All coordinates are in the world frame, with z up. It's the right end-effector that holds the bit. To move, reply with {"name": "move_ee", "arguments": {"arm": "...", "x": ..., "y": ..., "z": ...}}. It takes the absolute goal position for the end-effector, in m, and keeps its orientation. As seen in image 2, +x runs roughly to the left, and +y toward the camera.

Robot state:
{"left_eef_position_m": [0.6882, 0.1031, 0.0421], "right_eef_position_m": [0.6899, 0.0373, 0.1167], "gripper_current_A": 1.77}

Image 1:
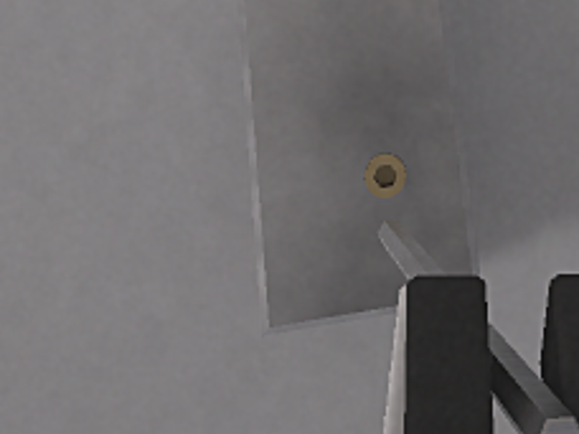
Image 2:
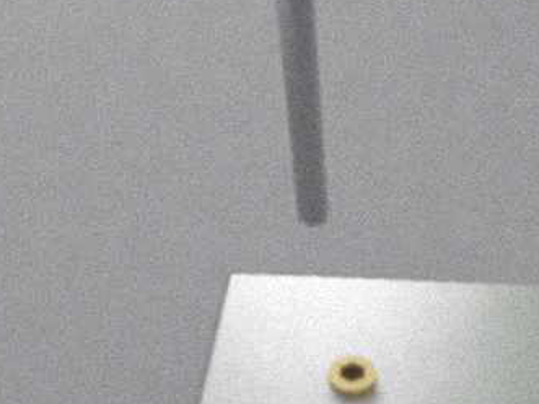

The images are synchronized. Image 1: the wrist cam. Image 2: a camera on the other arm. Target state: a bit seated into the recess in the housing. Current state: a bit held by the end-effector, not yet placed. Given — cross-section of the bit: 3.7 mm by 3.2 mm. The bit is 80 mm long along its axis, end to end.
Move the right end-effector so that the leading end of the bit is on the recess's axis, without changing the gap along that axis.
{"name": "move_ee", "arguments": {"arm": "right", "x": 0.6858, "y": 0.0378, "z": 0.1167}}

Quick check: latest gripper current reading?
1.77 A

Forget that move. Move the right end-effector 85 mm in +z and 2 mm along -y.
{"name": "move_ee", "arguments": {"arm": "right", "x": 0.6899, "y": 0.0353, "z": 0.2017}}
